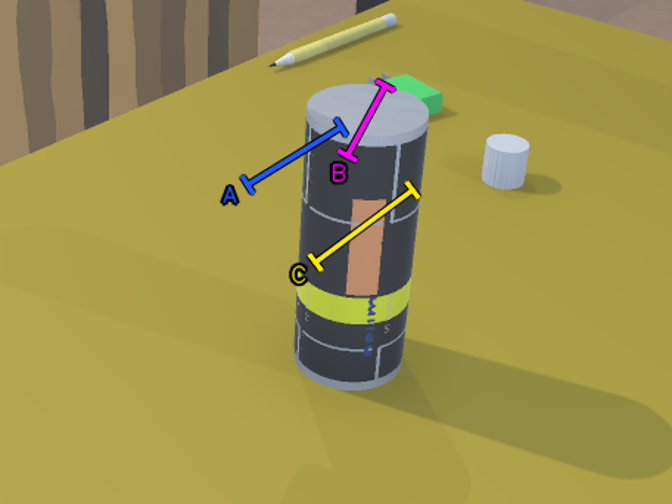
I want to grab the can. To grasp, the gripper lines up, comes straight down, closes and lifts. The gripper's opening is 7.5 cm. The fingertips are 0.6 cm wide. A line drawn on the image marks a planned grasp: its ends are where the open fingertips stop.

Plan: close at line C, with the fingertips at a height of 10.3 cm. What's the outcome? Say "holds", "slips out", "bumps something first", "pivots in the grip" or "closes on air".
bumps something first
